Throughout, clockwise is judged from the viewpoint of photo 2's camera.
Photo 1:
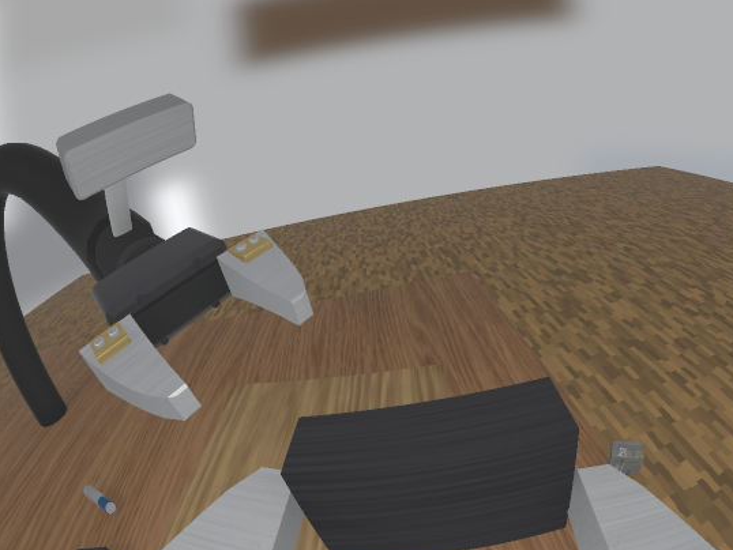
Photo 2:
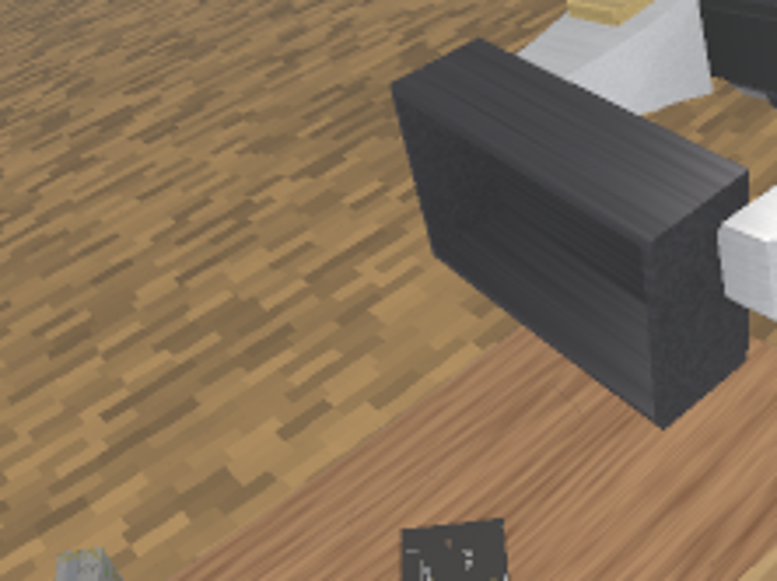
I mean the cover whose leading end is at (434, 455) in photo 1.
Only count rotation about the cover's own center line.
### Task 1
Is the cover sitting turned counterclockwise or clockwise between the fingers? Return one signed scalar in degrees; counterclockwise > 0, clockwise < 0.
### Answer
-11
